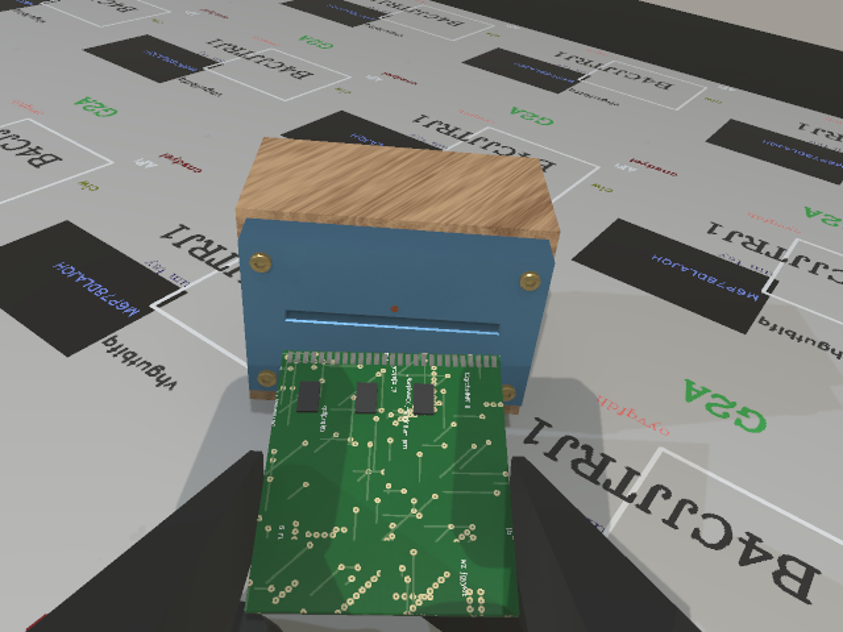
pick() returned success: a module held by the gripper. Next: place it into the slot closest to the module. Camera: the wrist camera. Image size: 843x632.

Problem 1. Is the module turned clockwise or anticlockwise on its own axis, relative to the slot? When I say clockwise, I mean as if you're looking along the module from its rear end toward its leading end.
Anticlockwise
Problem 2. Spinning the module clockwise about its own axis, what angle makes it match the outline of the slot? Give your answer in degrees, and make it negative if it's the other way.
3
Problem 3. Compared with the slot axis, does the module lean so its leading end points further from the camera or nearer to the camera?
Nearer
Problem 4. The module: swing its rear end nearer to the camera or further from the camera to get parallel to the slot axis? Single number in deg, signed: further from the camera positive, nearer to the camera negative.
-14
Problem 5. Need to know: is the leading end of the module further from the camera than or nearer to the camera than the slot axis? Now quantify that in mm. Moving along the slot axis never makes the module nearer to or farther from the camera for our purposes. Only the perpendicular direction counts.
Further, 1.9 mm
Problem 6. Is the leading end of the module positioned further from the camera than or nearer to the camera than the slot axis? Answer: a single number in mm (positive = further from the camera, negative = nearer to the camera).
1.9
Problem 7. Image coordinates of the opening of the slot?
[393, 322]
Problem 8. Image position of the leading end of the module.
[391, 354]
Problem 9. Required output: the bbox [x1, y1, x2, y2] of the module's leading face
[286, 349, 496, 358]
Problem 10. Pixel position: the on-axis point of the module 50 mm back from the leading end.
[385, 543]
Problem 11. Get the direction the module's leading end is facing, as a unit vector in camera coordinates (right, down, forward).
[0.00, -0.78, 0.62]
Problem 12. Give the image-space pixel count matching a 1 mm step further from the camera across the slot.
2.9
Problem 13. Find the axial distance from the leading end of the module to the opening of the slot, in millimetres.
10.8 mm
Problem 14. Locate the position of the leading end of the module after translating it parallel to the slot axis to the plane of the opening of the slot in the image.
[392, 328]
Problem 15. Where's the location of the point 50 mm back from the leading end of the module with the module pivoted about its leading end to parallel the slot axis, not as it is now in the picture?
[384, 513]
